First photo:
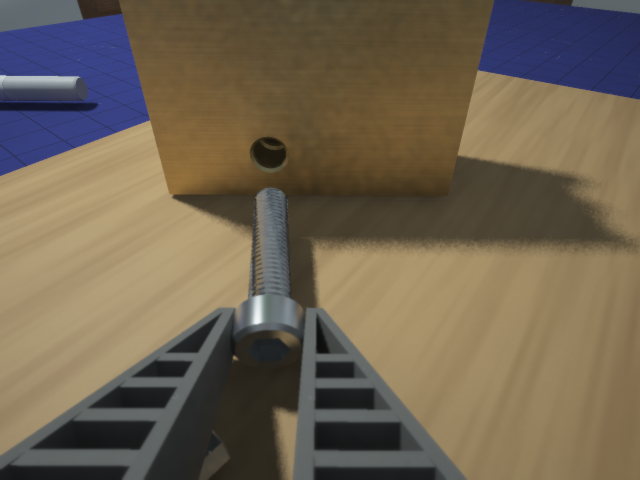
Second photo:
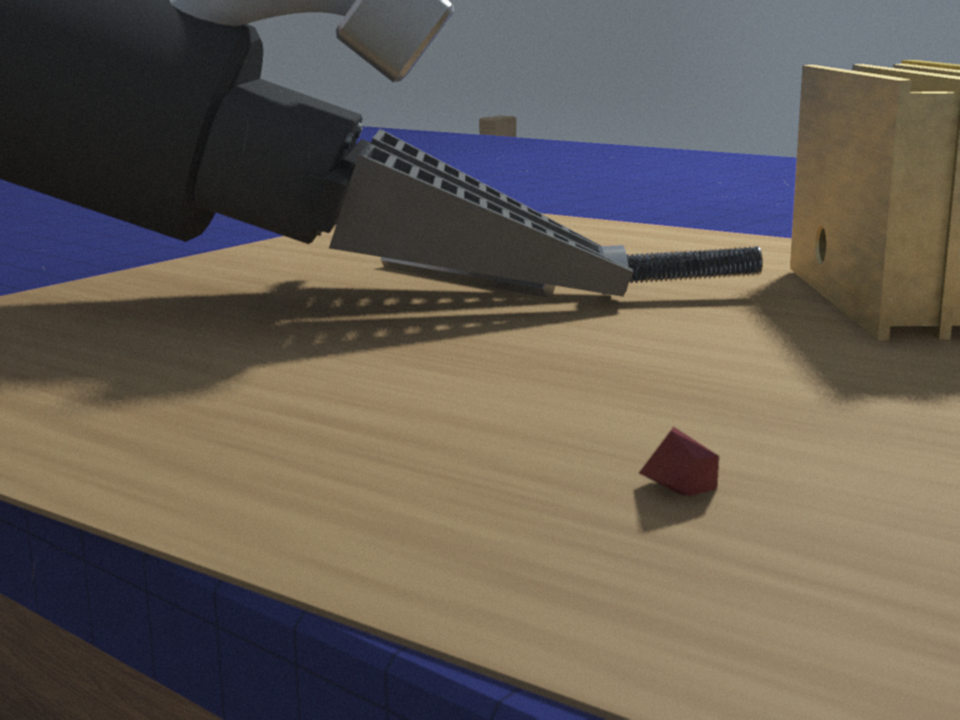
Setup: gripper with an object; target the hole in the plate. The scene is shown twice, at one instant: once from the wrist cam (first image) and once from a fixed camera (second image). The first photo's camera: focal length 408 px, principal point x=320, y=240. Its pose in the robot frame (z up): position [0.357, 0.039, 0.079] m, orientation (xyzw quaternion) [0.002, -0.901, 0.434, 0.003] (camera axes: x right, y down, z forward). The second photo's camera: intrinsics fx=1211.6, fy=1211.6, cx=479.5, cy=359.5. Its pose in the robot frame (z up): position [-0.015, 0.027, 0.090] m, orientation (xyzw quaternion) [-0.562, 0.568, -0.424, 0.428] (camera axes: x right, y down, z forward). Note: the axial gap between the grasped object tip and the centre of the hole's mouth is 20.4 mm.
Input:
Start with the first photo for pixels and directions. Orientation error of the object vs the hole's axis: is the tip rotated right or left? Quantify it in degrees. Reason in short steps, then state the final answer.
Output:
Tip at x=271, y=200
50 mm back along its center line: x=269, y=340
If it were straight, that would be at x=248, y=335
The difference has a component of 21.8 px right
At about 4.9 px/mm, that's 21.8 / 4.9 = 4.4 mm
Its tail end leans asin(4.4 / 50) = 5° that way, so its tip points left
Answer: 5° left

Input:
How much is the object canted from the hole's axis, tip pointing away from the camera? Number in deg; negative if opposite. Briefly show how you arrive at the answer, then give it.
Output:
Tip at x=271, y=200
50 mm back along its center line: x=269, y=340
If it were straight, that would be at x=248, y=335
The difference has a component of 2.4 px away from the camera
At about 3.08 px/mm, that's 2.4 / 3.08 = 0.8 mm
Its tail end leans asin(0.8 / 50) = 1° that way, so its tip points toward the camera
Answer: -1

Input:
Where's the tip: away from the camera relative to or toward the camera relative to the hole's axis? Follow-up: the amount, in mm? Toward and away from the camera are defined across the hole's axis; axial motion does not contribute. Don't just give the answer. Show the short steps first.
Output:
The first photo: tip at x=271, y=200, hole at x=269, y=155
The second photo: tip at x=758, y=260, hole at x=820, y=244
Let g be the gap along the axis, d the offset away from the first photo's camera, and s the offset to the right in the first photo
s ≈ 3.3 mm
In the first photo it looks 12.9 mm out along the axis: 0.46 g + 0.89 d - 0.02 s = 12.9
In the second photo it looks 19.3 mm out along the axis: 0.96 g + 0.11 d - 0.25 s = 19.3
Solving: g = 20.5 mm, d = 4.0 mm
Answer: 4.0 mm away
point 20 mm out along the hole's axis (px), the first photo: x=262, y=186
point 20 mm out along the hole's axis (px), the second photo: x=759, y=245
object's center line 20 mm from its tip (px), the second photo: x=698, y=264
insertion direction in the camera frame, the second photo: [1.00, -0.01, 0.00]
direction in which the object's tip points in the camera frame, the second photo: [1.00, -0.07, 0.07]
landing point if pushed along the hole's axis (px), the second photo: x=821, y=260
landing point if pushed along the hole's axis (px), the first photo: x=277, y=167
